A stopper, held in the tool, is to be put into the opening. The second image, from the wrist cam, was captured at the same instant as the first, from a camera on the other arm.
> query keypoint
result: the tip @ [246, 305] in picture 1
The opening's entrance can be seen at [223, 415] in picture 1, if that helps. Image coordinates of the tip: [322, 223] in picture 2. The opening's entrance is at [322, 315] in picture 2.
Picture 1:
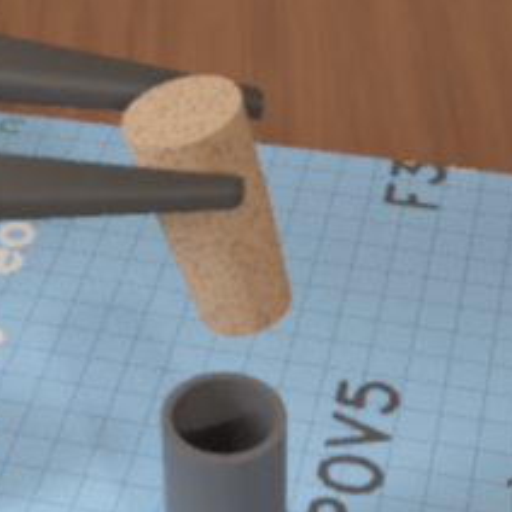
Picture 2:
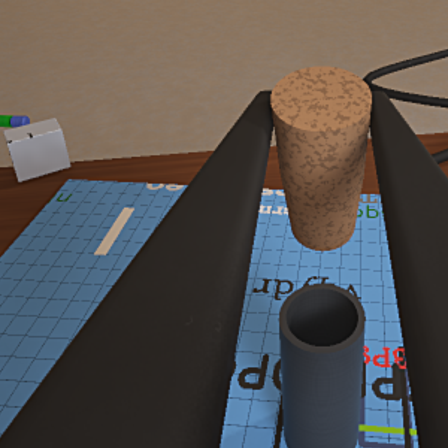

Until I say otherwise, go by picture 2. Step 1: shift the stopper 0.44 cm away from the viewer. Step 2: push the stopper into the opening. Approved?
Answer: No. That move goes the wrong way. Swing the stopper's top 14° away from the viewer, pivoting on its tip. Shift the stopper 0.44 cm toward the viewer. Then guide it straight in.
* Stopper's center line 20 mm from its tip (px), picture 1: [215, 214]
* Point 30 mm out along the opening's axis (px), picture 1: [220, 290]
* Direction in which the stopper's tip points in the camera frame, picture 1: [0.31, 0.82, 0.48]
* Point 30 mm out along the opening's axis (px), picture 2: [322, 226]
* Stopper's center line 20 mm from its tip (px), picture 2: [322, 169]
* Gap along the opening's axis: 2.73 cm
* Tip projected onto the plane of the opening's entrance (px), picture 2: [322, 303]
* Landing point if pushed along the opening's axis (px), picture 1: [247, 418]

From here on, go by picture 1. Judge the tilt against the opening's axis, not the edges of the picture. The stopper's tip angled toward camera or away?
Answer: toward
